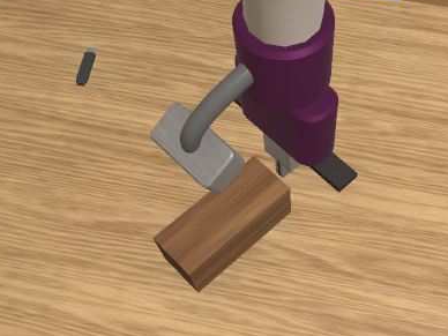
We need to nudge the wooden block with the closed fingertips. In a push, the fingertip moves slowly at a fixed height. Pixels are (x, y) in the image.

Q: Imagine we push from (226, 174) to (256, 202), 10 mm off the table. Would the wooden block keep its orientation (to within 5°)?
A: No.
